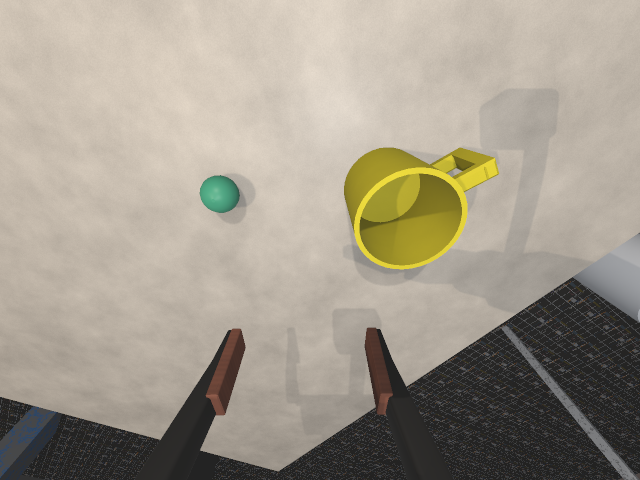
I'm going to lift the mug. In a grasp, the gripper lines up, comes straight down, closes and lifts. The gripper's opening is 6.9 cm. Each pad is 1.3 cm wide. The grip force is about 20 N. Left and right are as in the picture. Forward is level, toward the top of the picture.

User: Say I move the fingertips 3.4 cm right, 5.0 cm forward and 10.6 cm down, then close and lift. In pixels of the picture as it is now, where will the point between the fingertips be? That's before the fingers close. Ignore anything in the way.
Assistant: (349, 193)

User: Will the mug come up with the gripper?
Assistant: Yes.
